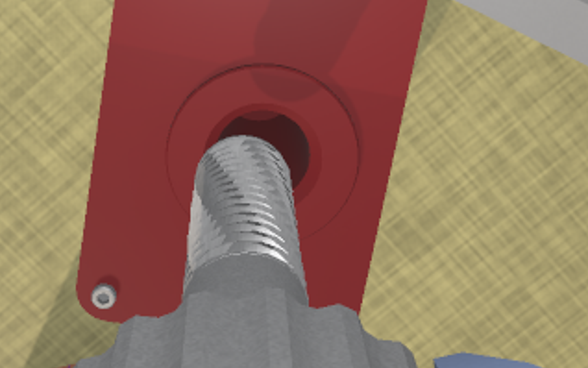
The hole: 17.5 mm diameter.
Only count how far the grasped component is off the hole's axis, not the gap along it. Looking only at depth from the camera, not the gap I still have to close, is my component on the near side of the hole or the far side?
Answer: It's on the near side.
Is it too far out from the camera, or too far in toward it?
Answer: Too far in toward the camera, 1.4 mm.
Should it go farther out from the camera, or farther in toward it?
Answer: Farther out from the camera, 1.4 mm.
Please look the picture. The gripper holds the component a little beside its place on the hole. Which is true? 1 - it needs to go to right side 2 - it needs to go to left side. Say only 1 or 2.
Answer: 1
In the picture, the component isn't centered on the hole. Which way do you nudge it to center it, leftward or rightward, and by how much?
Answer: Rightward, 3.6 mm
